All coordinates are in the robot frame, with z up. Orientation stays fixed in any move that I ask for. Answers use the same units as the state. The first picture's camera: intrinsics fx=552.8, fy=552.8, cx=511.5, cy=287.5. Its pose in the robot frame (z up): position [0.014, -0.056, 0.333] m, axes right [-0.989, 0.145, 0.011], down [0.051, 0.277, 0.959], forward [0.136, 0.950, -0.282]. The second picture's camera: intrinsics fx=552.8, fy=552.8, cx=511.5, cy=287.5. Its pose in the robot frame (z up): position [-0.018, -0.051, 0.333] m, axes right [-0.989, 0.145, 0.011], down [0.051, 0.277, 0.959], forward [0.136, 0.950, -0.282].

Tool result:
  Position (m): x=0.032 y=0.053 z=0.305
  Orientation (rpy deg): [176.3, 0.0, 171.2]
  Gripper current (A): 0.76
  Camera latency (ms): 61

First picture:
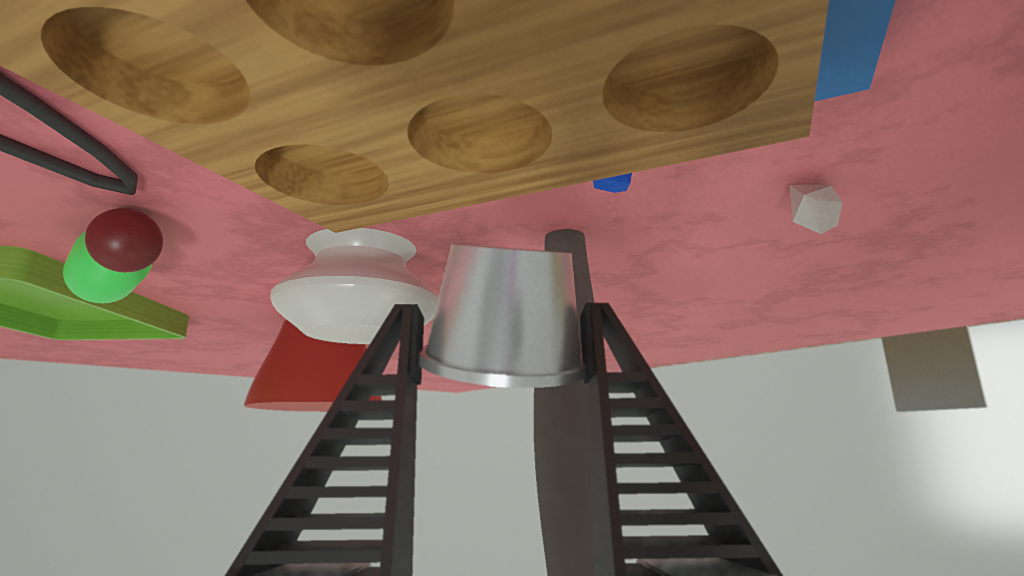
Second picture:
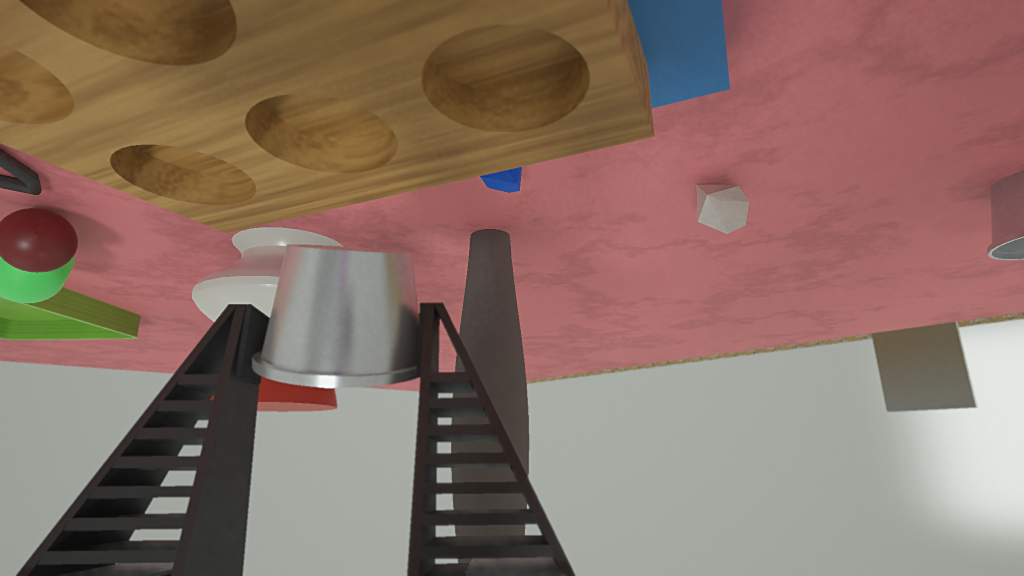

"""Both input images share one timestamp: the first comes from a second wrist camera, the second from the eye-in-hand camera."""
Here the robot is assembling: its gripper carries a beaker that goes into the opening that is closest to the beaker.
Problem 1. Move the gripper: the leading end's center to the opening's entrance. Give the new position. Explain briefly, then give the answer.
Now at x=0.032 y=0.053 z=0.305
Move by x=0.006 y=-0.004 z=-0.023
x: 0.032 + 0.006 = 0.038
y: 0.053 - 0.004 = 0.049
z: 0.305 - 0.023 = 0.282
Answer: x=0.038 y=0.049 z=0.282
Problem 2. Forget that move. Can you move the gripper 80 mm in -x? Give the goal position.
x=-0.048 y=0.053 z=0.305
